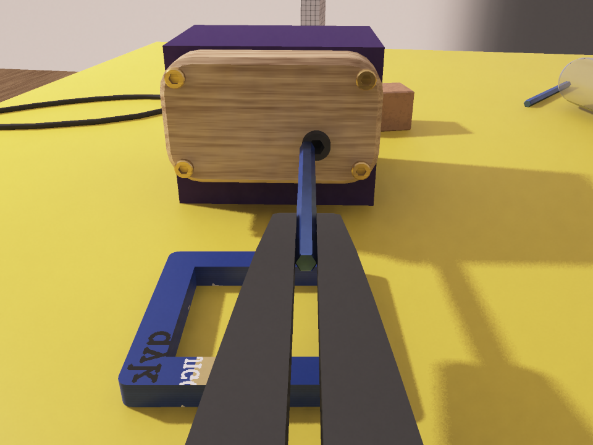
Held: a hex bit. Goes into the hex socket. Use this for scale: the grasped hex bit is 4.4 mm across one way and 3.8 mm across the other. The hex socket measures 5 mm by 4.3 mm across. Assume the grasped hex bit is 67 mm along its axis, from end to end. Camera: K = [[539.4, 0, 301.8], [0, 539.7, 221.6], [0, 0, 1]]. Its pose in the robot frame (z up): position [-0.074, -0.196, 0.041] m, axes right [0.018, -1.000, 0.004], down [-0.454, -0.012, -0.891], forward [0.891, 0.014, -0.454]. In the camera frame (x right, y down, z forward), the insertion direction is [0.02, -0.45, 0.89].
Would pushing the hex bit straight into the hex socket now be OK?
No. Move the hex bit 2.7 mm right. Then guide it straight in.
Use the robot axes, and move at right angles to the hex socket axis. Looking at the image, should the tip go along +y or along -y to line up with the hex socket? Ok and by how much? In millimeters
2.7 mm -y
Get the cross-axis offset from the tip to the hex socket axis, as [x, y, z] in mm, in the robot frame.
[0.0, -2.7, 0.0]
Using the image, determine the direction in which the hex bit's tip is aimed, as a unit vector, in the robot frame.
[1.00, 0.01, -0.01]
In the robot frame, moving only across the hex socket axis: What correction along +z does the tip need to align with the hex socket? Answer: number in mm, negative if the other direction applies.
0.0
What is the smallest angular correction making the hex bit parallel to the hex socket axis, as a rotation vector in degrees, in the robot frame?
[0, -1, 0]
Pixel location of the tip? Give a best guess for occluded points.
(307, 147)
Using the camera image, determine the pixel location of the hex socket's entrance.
(316, 147)
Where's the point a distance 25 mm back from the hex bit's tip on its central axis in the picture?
(306, 179)
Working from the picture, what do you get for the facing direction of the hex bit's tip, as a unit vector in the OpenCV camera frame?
[0.01, -0.44, 0.90]
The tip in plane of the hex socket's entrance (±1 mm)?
Yes
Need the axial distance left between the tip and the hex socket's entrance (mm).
0.2
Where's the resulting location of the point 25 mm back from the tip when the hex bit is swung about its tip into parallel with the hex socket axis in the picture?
(306, 179)
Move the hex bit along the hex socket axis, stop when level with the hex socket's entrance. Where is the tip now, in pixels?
(307, 147)
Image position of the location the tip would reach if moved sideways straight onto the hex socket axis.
(316, 147)
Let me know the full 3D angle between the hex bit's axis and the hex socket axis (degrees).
1
